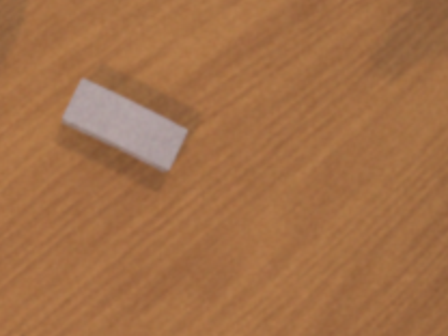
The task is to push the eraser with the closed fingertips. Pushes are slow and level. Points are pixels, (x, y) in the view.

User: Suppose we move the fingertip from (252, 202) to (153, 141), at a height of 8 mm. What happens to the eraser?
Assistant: It slides along with almost no turn.

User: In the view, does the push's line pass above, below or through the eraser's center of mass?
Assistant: Through it

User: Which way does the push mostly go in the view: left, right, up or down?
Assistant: left
